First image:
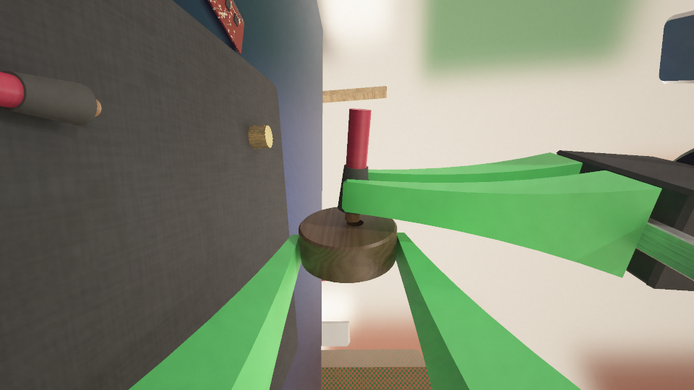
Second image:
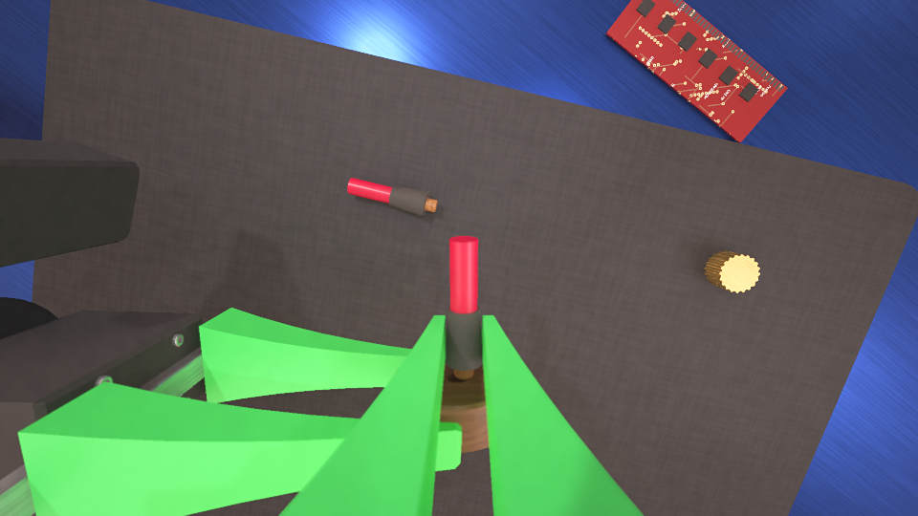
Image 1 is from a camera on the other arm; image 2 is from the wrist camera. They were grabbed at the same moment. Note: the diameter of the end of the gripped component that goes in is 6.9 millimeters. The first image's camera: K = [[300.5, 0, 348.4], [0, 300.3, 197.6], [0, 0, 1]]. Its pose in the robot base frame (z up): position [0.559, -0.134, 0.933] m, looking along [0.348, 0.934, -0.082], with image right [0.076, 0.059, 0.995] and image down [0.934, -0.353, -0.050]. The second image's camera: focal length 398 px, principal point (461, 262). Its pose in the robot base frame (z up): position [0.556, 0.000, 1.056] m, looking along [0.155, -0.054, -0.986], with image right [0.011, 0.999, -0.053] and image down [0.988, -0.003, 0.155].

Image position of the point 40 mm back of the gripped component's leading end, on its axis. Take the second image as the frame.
(463, 267)

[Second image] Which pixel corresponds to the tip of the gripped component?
(463, 373)

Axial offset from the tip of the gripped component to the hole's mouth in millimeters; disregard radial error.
1 mm

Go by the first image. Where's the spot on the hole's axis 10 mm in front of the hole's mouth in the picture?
(354, 202)

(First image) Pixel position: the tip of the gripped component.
(352, 219)

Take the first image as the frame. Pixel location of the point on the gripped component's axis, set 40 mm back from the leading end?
(358, 132)

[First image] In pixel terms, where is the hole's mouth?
(355, 222)

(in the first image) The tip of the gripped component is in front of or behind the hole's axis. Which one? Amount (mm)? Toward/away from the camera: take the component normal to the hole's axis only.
behind, 2 mm

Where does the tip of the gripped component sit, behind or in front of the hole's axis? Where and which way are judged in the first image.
behind

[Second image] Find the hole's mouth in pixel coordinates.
(457, 377)

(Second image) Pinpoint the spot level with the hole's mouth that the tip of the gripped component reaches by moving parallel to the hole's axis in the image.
(463, 375)

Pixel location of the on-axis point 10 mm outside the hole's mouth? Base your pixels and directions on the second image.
(457, 350)

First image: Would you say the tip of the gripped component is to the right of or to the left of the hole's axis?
left

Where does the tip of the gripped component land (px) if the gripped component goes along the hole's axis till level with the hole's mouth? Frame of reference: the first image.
(352, 220)
